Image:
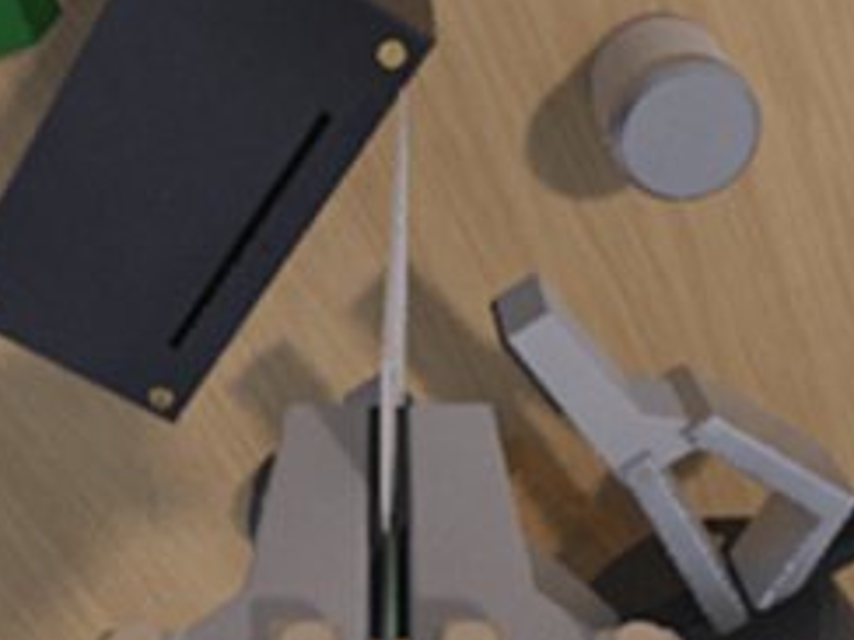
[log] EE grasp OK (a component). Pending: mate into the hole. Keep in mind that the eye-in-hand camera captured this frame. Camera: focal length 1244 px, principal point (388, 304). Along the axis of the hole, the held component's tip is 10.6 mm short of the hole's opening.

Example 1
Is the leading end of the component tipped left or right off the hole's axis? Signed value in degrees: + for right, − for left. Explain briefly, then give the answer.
Leading end at (403, 242)
50 mm back along its center line: (395, 400)
If it were straight, that would be at (406, 405)
The difference has a component of 12.4 px left
At about 7.43 px/mm, that's 12.4 / 7.43 = 1.7 mm
Its rear end leans asin(1.7 / 50) = 2° that way, so its leading end points right
=> +2
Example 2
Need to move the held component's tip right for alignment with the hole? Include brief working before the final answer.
Leading end at (403, 242), hole at (246, 237)
Gap along the axis ≈ 10.6 mm
Pushed straight in, it lands at (402, 215)
Its miss has a component of 152.7 px right
Scale that way ≈ 5.63 px/mm
Offset = 152.7 / 5.63 = 27.1 mm
=> no
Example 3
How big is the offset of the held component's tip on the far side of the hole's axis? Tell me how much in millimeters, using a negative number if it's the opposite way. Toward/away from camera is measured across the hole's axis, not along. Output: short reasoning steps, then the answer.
Leading end at (403, 242), hole at (246, 237)
Gap along the axis ≈ 10.6 mm
Pushed straight in, it lands at (402, 215)
Its miss has a component of 38.3 px towards the camera
Scale that way ≈ 5.08 px/mm
Offset = 38.3 / 5.08 = 7.5 mm
=> -7.5
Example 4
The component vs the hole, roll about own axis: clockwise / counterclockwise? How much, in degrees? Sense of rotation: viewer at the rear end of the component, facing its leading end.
counterclockwise, 33°
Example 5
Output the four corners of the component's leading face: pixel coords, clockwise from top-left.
(401, 97), (406, 97), (404, 371), (399, 371)
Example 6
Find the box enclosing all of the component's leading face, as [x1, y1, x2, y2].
[399, 97, 406, 371]
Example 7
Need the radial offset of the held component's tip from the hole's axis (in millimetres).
28.1 mm
